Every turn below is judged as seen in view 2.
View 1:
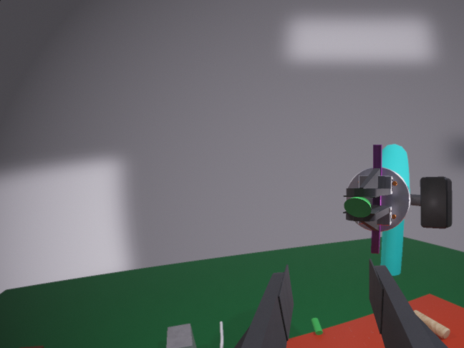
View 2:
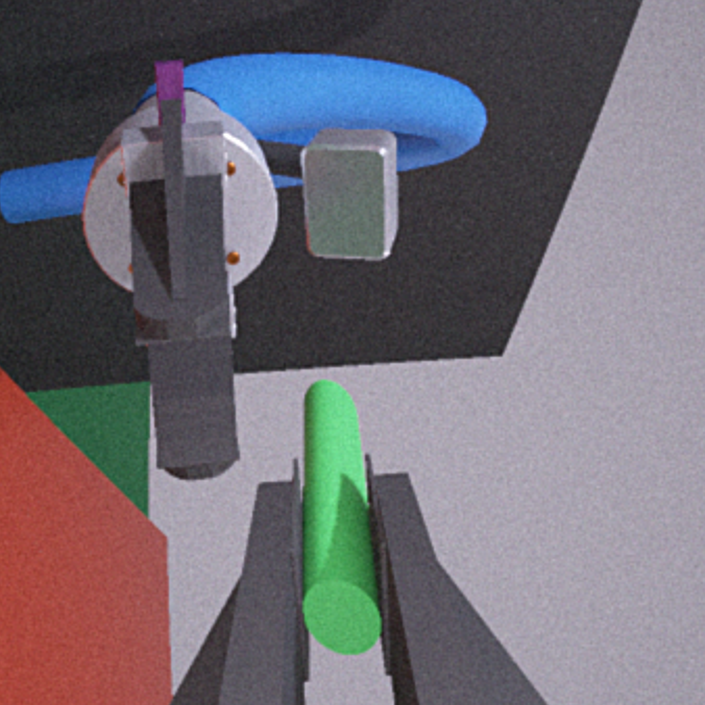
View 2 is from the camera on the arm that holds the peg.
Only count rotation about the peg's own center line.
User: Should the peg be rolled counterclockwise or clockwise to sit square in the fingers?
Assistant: clockwise
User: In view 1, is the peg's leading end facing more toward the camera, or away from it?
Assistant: toward
